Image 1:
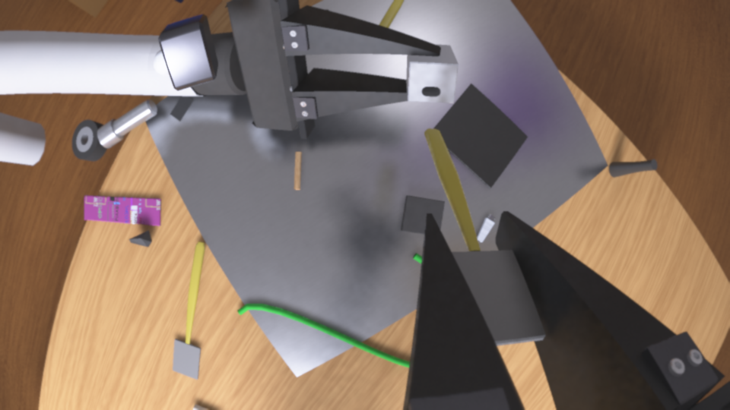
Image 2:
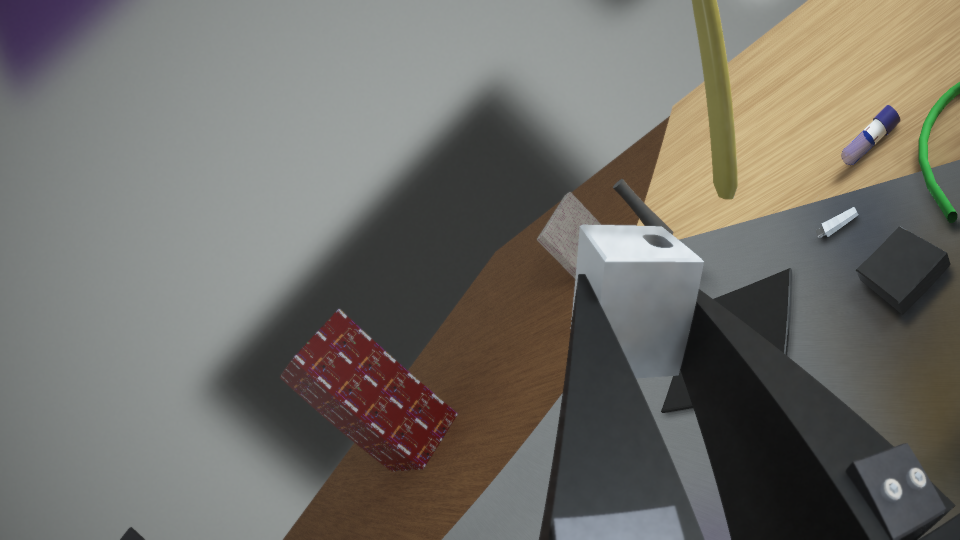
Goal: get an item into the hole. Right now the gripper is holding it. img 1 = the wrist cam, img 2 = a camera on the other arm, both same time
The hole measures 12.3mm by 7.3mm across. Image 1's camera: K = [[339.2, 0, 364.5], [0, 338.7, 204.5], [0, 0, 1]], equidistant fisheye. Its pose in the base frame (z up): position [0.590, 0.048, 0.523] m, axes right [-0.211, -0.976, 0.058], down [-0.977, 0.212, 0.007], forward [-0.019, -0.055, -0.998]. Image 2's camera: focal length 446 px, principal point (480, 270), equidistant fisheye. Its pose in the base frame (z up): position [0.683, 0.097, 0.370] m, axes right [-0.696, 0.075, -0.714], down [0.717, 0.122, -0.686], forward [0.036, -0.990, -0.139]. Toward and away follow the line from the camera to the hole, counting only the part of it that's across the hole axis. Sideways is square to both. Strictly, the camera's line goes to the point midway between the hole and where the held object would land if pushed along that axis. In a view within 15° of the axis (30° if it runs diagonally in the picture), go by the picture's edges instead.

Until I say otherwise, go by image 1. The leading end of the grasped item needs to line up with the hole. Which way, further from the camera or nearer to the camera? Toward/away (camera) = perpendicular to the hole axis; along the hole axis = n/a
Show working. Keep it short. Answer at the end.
Image 1: leading end at (431, 130), hole at (431, 91)
Image 2: leading end at (725, 197), hole at (657, 240)
Let g be the gap along the axis, d the offset away from image 1's camera, and s the offset to the right in image 1
s ≈ -4.2 mm
In image 1 it looks 24.5 mm out along the axis: 0.46 g + 0.89 d + 0.02 s = 24.5
In image 2 it looks 15.6 mm out along the axis: 0.96 g + 0.17 d + 0.23 s = 15.6
Solving: g = 13.6 mm, d = 20.6 mm
So: nearer

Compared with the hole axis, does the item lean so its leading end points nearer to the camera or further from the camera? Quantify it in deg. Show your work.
If it were straight, the item would be seen about 34° from end-on
It's seen about 27° from end-on
Its back end leans 34 - 27 = 7° nearer to the camera, so its leading end points further from the camera
So: further, 7 degrees

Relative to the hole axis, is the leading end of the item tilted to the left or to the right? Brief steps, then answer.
Leading end at (431, 130)
50 mm back along its center line: (447, 171)
If it were straight, that would be at (438, 183)
The difference has a component of 10.2 px to the right
At about 1.92 px/mm, that's 10.2 / 1.92 = 5.3 mm
Its back end leans asin(5.3 / 50) = 6° that way, so its leading end points to the left
So: left
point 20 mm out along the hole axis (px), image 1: (434, 107)
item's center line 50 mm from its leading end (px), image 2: (708, 25)
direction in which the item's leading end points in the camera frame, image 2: [0.16, 0.94, 0.30]
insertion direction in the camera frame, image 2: [0.00, 0.93, 0.38]
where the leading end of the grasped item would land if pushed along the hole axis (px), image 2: (719, 241)
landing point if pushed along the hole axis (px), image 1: (429, 119)

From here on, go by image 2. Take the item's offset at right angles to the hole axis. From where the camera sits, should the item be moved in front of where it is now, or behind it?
in front

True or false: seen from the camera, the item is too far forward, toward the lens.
False
